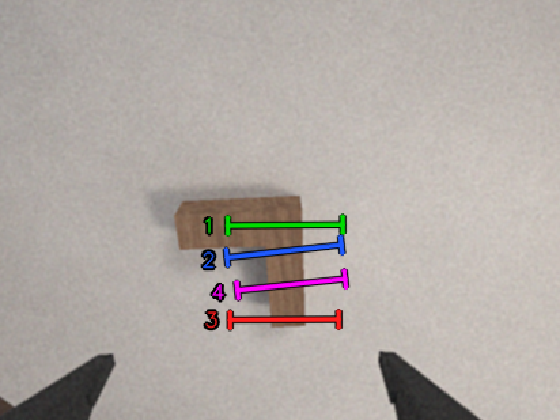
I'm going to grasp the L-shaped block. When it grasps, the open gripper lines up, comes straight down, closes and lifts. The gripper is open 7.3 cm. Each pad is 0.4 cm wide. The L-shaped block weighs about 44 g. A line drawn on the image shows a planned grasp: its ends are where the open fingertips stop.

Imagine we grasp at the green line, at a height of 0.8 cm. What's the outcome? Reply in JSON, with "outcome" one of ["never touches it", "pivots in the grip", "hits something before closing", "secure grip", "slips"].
{"outcome": "hits something before closing"}
